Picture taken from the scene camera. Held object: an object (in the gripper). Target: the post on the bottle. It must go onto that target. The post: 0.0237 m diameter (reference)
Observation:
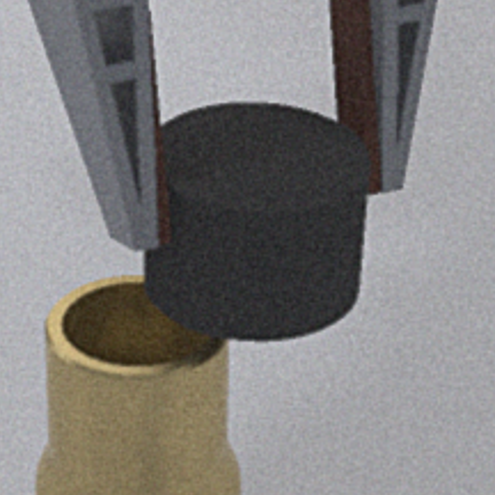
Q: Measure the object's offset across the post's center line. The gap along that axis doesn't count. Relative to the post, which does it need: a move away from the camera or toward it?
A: toward
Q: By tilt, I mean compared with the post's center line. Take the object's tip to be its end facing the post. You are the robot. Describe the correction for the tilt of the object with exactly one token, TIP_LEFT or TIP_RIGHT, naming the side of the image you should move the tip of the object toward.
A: TIP_RIGHT
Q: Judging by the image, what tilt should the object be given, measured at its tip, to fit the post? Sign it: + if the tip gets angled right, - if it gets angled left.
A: 1.7°
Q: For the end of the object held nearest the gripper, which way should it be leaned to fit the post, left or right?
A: left
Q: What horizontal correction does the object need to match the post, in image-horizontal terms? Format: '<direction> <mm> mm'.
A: left 14.5 mm
